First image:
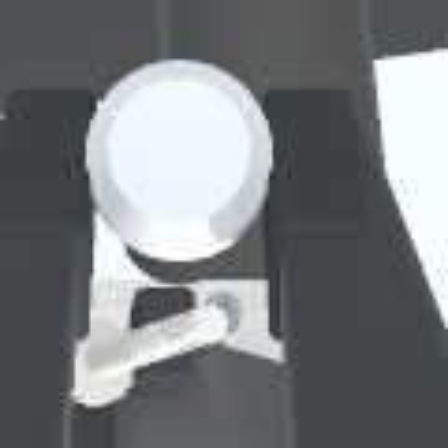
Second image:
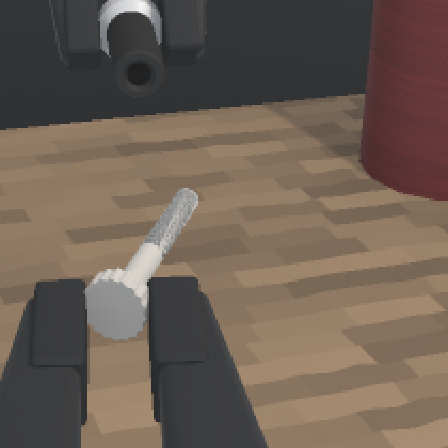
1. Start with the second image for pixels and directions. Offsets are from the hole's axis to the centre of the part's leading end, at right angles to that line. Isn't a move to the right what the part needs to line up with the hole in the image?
No
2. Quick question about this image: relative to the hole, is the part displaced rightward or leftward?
It's displaced rightward.
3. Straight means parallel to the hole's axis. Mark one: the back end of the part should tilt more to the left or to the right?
right
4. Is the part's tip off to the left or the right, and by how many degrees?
The right, 23°
